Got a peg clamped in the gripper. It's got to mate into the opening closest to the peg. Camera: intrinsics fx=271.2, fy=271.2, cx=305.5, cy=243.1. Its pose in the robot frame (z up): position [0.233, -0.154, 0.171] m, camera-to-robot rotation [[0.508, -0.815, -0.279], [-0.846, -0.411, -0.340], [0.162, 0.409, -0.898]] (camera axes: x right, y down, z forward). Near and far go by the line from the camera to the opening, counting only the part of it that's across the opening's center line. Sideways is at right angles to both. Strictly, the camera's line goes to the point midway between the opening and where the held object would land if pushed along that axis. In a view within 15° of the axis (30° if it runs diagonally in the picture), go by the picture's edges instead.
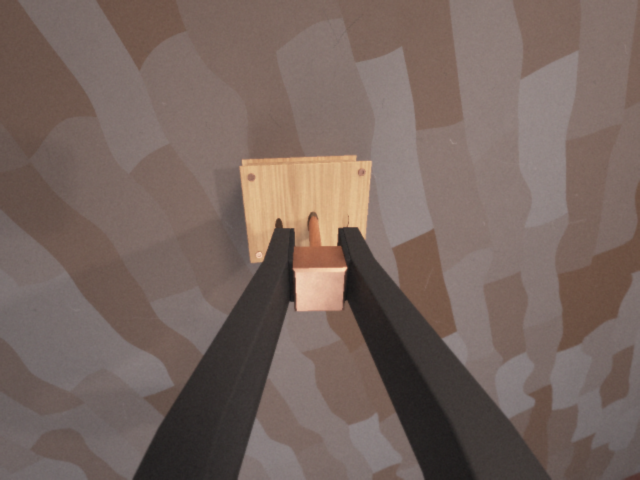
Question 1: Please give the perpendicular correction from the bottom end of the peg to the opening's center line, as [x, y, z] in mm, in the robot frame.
[1.1, 0.7, 0.0]
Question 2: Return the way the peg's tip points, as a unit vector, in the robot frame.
[0.10, -0.11, -0.99]
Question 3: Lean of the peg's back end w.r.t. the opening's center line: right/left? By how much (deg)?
9° left
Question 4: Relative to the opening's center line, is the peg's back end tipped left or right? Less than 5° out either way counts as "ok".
left
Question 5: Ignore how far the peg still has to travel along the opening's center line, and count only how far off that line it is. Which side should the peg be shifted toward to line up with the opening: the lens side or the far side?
the lens side
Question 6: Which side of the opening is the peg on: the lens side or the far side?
the far side
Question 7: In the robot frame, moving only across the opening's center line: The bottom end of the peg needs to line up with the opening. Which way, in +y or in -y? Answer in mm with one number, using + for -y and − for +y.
-0.7
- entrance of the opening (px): (312, 223)
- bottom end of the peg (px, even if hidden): (313, 227)
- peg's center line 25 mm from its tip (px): (315, 247)
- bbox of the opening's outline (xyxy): [307, 212, 318, 234]
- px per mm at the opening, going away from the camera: 1.6
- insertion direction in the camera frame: [-0.16, -0.41, 0.90]
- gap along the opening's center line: 2.4 mm
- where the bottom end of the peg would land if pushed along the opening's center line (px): (312, 225)
